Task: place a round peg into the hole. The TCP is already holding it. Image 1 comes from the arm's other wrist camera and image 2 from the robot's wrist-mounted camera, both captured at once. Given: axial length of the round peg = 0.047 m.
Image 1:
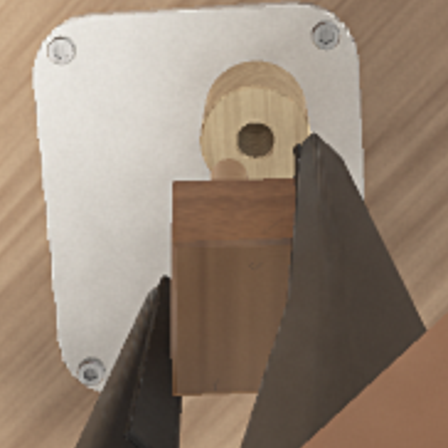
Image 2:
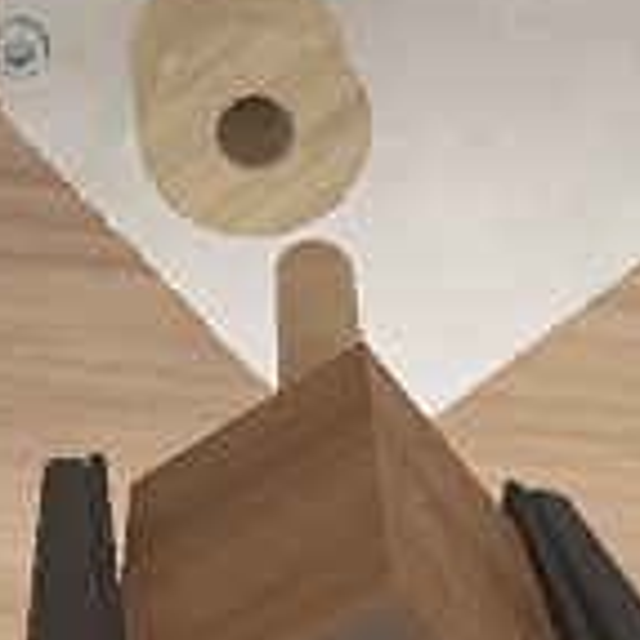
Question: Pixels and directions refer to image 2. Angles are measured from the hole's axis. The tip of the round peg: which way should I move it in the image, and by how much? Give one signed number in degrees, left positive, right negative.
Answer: 6°
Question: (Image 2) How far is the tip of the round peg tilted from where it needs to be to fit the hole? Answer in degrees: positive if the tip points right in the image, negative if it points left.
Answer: +6°
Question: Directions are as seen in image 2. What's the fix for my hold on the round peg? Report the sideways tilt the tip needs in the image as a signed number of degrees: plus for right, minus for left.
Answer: -6°
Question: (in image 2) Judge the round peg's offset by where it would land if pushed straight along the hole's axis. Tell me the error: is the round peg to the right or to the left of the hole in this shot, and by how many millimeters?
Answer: To the right, 1.3 millimeters
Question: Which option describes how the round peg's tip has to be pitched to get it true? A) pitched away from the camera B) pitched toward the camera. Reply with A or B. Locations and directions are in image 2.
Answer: B
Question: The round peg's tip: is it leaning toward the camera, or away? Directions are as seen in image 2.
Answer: away
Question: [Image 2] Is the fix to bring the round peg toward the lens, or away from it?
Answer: Toward the lens, 3.5 mm.
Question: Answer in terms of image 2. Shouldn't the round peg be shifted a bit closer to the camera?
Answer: Yes
